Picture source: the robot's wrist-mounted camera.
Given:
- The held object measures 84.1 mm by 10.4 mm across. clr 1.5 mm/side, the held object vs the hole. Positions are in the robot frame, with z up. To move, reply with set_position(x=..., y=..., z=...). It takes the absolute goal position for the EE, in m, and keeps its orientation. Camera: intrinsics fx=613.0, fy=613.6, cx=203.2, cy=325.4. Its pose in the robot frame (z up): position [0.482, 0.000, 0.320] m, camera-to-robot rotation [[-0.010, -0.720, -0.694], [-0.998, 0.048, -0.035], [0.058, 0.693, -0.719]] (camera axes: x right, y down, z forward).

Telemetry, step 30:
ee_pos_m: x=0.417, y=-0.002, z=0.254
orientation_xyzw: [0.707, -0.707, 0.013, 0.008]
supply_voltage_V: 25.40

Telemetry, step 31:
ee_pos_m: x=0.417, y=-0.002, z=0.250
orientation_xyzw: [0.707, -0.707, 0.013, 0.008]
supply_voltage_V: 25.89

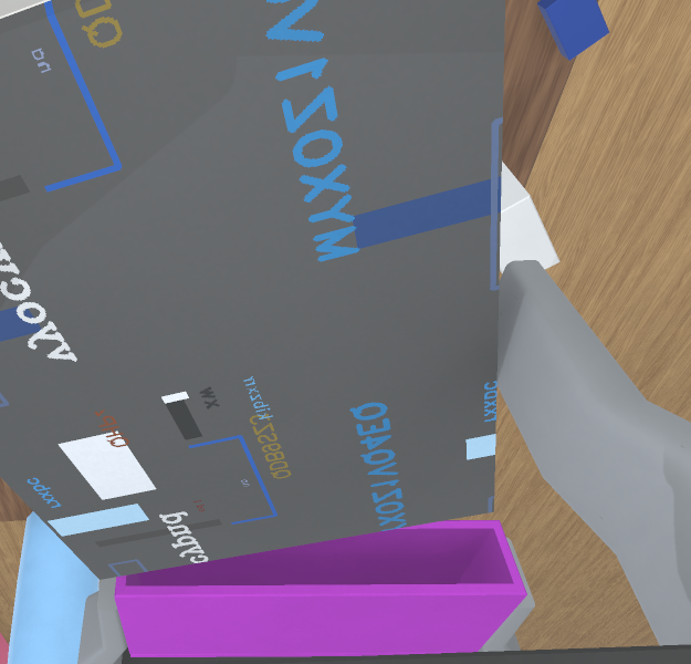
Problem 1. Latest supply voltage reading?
25.89 V
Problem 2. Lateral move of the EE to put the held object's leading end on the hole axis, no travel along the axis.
set_position(x=0.417, y=-0.011, z=0.251)
